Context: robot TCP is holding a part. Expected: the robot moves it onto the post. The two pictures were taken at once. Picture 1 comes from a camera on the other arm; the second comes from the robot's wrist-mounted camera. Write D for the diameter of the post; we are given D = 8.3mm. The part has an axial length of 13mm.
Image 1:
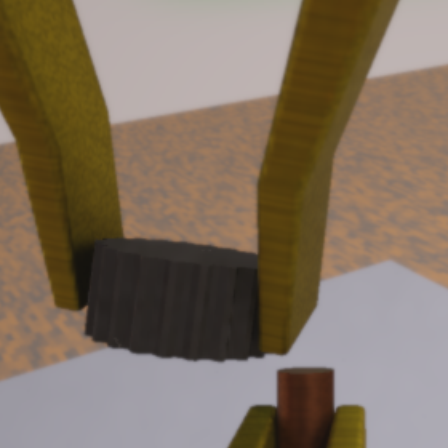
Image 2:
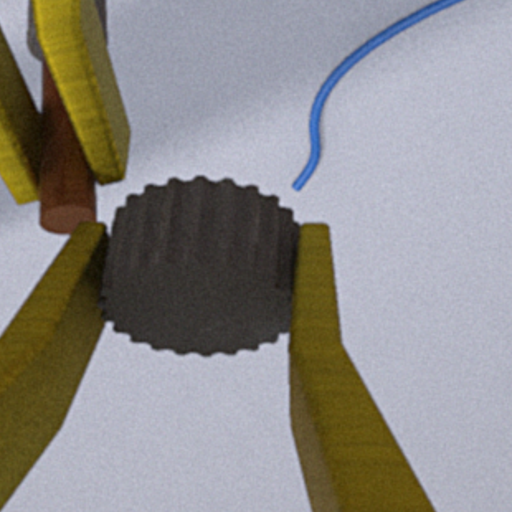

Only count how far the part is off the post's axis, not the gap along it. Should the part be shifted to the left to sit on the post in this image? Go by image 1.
No
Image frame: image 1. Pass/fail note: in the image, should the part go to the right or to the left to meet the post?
To the right
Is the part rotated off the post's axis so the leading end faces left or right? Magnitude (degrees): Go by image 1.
Left, 7.4°
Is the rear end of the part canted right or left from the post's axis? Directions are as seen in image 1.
Right
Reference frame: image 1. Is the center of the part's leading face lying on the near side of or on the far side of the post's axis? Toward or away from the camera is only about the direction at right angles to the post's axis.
Far side
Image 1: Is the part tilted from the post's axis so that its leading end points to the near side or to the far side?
Far side
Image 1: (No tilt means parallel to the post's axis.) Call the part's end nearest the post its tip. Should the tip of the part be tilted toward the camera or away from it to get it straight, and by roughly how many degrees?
Toward the camera, 7.2°
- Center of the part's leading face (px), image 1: (182, 339)
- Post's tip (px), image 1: (305, 370)
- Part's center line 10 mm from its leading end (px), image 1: (191, 273)
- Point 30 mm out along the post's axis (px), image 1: (305, 161)
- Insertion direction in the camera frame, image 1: [0.00, 1.00, 0.00]
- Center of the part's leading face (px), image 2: (207, 230)
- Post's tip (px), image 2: (68, 220)
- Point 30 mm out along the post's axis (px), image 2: (68, 428)
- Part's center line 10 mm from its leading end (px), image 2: (201, 292)
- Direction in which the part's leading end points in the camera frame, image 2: [-0.01, -0.74, 0.67]
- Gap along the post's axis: 4.1 mm
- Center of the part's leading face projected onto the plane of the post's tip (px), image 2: (204, 207)
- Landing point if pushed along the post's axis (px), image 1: (182, 366)
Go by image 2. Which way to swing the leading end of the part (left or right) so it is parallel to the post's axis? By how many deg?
Left, 9.9°
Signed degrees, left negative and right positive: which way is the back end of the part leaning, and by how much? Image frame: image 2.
-9.9°
